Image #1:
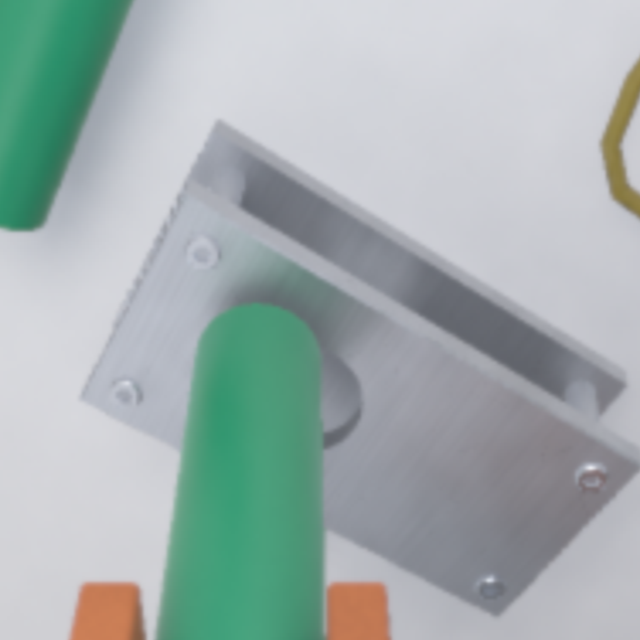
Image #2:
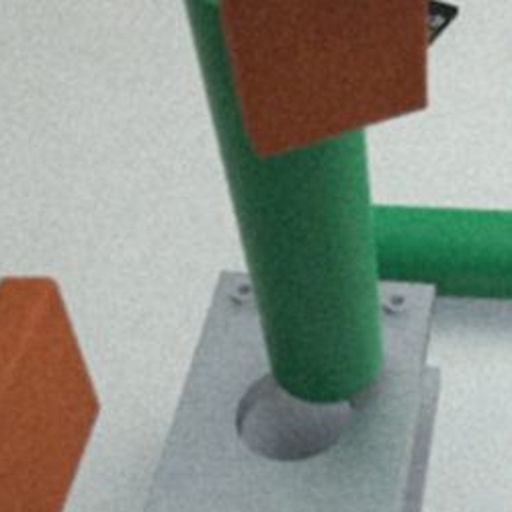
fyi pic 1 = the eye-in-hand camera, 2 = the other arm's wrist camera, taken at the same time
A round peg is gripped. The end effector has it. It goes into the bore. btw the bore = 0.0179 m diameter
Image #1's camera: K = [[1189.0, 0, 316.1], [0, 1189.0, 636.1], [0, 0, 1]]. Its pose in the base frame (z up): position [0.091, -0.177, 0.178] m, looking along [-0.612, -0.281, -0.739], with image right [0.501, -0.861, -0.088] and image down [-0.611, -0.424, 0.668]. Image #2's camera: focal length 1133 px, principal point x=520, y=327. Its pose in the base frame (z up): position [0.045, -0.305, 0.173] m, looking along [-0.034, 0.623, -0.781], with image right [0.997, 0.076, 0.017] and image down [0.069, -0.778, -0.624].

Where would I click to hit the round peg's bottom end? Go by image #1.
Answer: x=258, y=362
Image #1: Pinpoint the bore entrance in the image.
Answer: x=301, y=400
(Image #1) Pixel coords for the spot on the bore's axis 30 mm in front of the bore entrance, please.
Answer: x=278, y=524
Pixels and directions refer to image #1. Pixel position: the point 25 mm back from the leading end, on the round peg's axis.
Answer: x=251, y=463
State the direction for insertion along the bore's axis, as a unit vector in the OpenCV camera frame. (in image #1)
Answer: [0.09, -0.67, 0.74]
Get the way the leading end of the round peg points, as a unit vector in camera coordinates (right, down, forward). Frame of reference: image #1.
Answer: [0.00, -0.67, 0.74]
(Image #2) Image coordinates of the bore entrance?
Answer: x=294, y=412
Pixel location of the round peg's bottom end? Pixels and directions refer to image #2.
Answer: x=326, y=355
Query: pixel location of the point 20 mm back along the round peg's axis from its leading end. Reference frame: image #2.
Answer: x=314, y=279
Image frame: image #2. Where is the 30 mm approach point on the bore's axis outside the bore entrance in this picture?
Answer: x=263, y=284
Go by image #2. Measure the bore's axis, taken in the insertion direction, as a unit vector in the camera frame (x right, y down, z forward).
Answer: [-0.02, 0.62, 0.78]
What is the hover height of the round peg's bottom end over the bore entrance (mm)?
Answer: 3.2
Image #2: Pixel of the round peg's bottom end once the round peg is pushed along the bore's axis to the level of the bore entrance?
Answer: x=329, y=368
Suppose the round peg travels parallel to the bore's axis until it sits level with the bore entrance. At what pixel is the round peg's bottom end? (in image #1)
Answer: x=261, y=350
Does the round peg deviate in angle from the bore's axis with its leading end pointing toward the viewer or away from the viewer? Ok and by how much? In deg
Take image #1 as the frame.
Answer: 1.2° away
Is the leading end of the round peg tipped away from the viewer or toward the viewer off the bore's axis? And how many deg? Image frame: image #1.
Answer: 1.2° away
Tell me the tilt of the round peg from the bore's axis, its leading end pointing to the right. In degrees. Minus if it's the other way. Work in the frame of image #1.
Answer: -5.2
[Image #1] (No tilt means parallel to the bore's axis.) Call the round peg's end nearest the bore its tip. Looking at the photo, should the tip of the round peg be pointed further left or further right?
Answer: It should be pointed further right.
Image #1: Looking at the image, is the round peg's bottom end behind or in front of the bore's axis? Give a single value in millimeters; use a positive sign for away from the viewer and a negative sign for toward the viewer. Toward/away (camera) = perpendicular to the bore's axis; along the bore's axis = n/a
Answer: -6.3
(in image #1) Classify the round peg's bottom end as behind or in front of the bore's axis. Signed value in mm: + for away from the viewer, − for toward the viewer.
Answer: -6.3
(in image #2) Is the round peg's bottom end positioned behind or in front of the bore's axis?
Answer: behind
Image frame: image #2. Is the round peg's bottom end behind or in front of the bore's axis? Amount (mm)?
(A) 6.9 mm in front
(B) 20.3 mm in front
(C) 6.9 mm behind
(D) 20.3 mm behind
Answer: C
